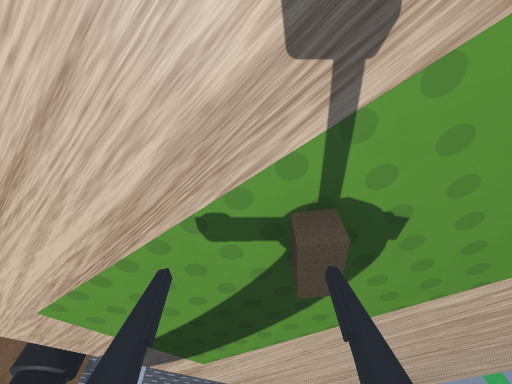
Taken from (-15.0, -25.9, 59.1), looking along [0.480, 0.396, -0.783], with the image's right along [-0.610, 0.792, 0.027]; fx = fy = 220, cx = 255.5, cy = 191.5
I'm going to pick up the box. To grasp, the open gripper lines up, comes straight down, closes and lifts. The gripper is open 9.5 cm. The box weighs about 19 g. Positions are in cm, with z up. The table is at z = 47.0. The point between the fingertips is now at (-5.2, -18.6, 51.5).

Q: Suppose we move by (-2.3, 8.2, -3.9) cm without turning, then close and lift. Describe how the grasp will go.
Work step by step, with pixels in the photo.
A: Open fingertips: (287, 249) and (398, 248)
Their height above the table: 0.6 cm
Way in: clear.
The fingers overlap it by 2.4 cm from their tips.
Width at the pads: 3.4 cm
Once gripped, the pads press on it head-on.
Weight: about 19 g
Center of mass: (315, 256), 0.3 cm horizontally from the middle of where it's gripped
The pads can hold that.
Answer: It's held firmly, and lifts cleanly.

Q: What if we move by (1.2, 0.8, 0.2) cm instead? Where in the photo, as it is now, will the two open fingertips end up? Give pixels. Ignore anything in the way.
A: (174, 288) and (321, 286)

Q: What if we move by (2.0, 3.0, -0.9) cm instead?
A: (201, 286) and (328, 284)

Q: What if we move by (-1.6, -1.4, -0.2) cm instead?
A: (160, 249) and (330, 247)

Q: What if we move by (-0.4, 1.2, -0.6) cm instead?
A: (193, 266) and (340, 264)
